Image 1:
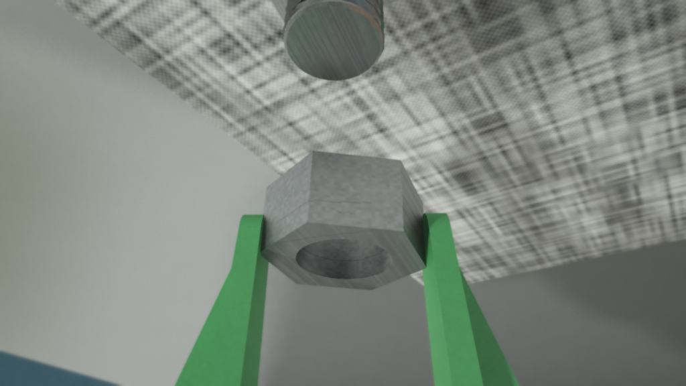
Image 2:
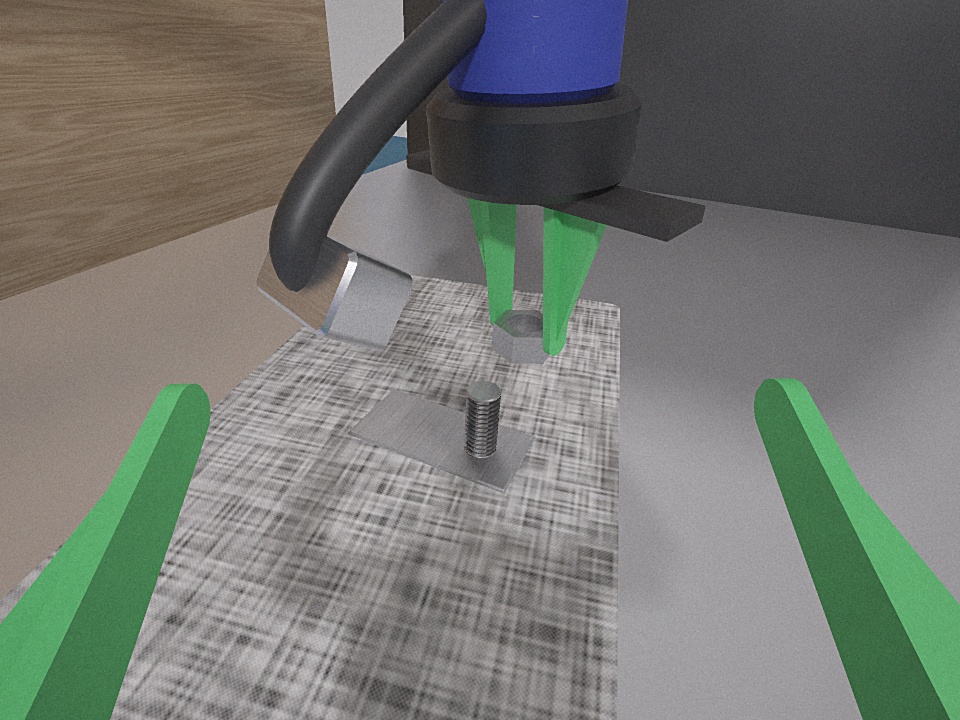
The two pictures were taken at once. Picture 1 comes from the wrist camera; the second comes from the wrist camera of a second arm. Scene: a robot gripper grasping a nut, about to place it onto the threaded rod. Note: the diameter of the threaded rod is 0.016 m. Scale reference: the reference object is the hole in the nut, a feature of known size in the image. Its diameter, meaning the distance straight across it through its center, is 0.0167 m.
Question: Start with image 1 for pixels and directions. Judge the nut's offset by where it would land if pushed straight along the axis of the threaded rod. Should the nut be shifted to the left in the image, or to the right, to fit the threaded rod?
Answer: It should be shifted to the left.
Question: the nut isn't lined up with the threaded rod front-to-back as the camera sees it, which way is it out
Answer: back, away from the camera
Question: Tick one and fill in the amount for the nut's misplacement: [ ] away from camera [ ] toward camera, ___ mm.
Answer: Away from camera, 26.3 mm
